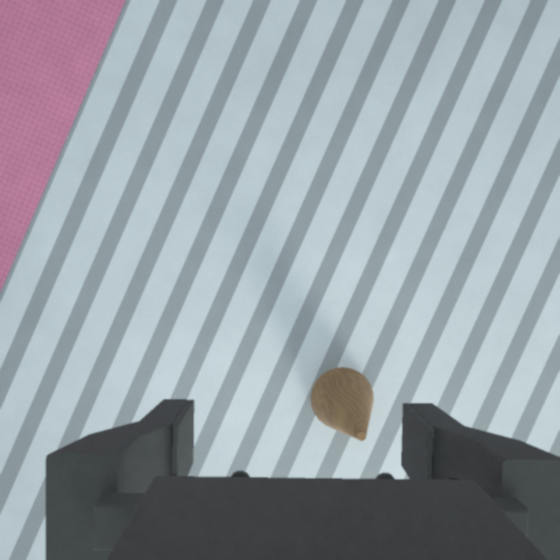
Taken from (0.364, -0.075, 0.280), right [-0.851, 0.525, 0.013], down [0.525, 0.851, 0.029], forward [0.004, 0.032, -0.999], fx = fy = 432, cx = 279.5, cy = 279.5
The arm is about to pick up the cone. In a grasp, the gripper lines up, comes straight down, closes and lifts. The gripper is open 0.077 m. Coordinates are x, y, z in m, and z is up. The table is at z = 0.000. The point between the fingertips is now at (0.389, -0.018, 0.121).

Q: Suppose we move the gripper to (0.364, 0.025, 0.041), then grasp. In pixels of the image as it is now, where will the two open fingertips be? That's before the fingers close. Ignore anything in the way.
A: (300, 418) and (437, 420)

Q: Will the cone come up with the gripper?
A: Yes
